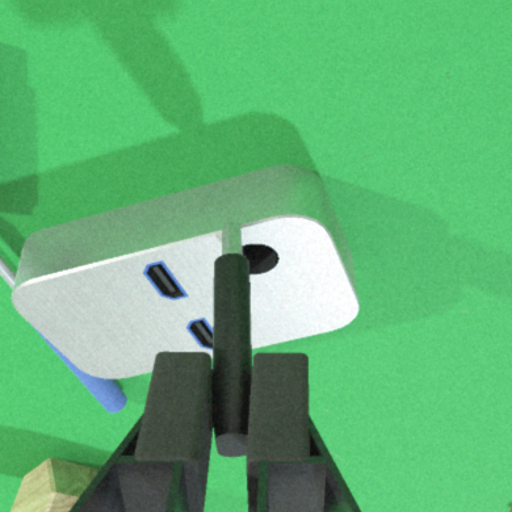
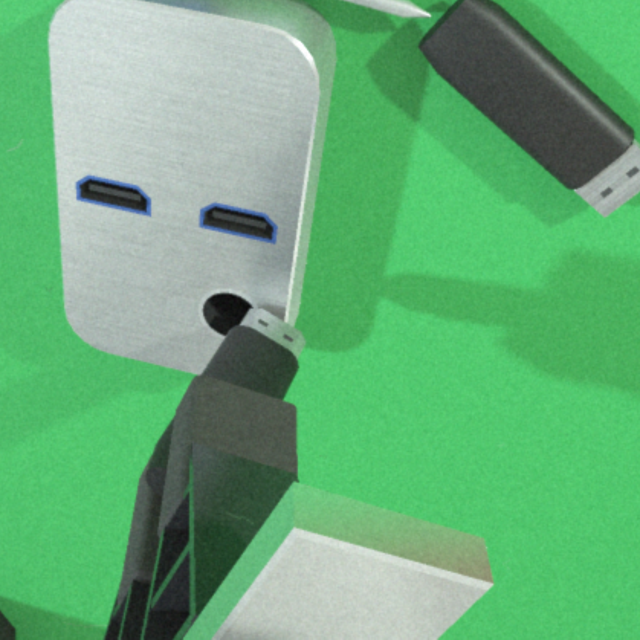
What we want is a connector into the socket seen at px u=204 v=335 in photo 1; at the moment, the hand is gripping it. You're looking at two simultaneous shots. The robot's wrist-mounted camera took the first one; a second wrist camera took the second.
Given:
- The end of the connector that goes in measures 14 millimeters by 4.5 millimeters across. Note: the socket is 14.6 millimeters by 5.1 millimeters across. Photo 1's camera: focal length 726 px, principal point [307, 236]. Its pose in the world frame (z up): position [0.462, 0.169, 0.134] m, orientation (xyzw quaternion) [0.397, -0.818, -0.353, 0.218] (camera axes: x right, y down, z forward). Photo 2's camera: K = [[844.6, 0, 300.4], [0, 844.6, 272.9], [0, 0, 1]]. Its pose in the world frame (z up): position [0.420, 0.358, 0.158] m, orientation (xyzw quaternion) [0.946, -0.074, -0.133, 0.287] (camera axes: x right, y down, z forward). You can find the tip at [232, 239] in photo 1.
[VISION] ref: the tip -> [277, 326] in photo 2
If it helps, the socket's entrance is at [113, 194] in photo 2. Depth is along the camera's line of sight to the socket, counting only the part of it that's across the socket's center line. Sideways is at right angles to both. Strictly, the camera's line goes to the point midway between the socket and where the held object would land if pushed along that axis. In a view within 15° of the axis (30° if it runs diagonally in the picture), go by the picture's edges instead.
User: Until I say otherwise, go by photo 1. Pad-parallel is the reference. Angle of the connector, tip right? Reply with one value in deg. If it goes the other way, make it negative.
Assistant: -3

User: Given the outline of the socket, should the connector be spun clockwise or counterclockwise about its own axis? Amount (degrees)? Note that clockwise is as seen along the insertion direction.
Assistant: counterclockwise, 18°

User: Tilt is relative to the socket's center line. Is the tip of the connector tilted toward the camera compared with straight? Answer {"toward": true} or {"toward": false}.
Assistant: {"toward": true}

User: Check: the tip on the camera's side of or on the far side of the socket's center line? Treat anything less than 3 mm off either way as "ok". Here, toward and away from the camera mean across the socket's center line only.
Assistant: camera's side

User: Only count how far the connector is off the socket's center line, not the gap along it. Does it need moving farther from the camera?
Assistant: Yes.

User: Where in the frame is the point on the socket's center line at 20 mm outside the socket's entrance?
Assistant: [203, 398]

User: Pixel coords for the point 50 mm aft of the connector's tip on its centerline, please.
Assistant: [233, 444]

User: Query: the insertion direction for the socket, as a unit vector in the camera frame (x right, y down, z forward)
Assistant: [-0.08, -0.75, 0.66]

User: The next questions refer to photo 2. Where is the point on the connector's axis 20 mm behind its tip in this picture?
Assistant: [245, 382]

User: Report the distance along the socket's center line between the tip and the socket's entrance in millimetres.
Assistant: 2 mm

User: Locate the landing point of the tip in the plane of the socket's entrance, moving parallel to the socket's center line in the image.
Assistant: [279, 320]

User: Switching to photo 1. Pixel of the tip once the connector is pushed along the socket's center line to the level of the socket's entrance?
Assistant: [232, 233]

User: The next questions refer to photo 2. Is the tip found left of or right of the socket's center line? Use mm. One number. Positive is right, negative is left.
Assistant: +43

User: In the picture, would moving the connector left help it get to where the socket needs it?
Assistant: Yes
